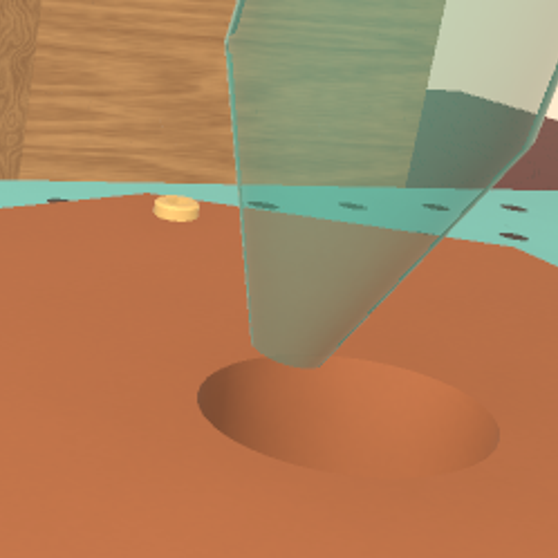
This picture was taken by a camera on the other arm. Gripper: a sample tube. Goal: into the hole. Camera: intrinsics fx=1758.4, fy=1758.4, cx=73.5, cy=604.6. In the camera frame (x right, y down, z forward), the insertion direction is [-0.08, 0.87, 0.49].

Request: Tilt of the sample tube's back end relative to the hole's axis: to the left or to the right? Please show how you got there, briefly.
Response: Leading end at (286,351)
20 mm back along its center line: (367,122)
If it were straight, that would be at (321,112)
The difference has a component of 47.0 px to the right
At about 12.82 px/mm, that's 47.0 / 12.82 = 3.7 mm
Its back end leans asin(3.7 / 20) = 11° that way, so its leading end points to the left
So: Right

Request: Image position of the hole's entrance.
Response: (347,411)

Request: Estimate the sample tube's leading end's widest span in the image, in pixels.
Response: 75 px

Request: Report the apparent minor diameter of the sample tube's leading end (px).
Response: 26 px

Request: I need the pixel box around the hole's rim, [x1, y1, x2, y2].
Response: [197, 354, 499, 477]

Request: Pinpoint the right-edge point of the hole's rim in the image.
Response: (499,433)

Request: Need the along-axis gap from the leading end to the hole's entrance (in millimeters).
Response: 5.1 mm

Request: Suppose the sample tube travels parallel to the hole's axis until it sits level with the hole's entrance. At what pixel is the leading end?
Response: (278,407)

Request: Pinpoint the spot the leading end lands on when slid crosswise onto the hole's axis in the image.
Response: (356,356)
